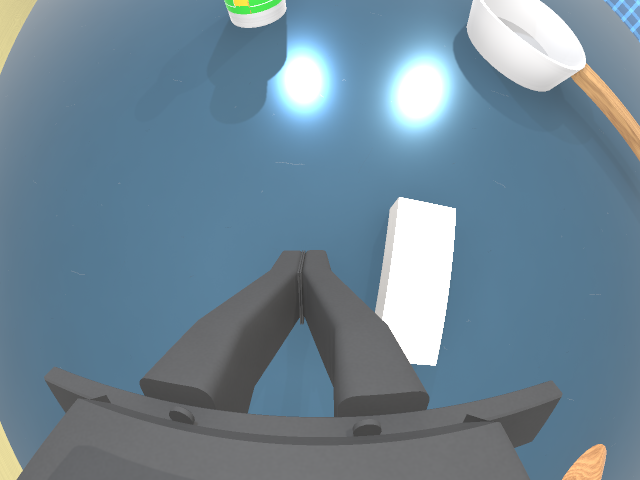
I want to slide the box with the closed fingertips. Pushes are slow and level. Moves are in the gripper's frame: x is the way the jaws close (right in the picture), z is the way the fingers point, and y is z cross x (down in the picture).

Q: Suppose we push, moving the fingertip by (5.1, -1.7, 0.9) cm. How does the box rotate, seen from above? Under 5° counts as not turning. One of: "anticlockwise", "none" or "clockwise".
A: clockwise

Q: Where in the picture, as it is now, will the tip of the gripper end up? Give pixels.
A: (406, 232)

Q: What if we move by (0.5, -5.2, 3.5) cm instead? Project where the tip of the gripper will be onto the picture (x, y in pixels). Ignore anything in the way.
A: (315, 159)
